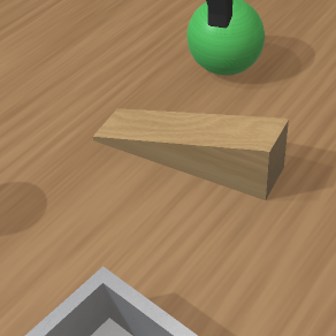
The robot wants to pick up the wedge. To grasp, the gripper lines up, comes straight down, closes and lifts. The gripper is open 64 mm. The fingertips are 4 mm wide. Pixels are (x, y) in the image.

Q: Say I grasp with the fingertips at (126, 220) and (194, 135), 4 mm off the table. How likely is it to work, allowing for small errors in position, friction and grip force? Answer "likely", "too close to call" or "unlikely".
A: too close to call
